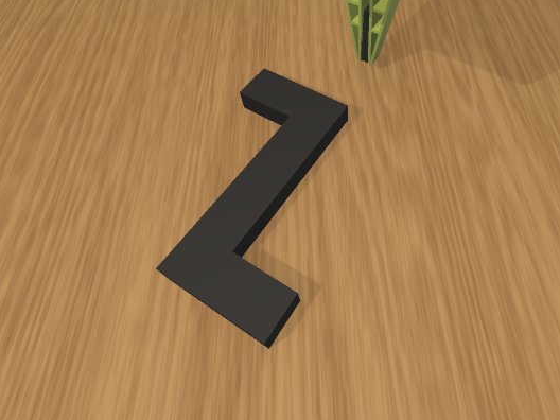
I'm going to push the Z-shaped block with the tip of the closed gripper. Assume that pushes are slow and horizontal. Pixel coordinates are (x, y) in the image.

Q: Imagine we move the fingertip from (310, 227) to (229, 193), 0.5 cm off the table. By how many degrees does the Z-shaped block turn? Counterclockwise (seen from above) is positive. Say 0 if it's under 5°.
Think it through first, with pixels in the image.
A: In the image, it goes mostly left.
The center of mass is at (266, 183).
The push's line passes below the center of mass.
Pushing left, below the center of mass, turns it clockwise.
Answer: -19
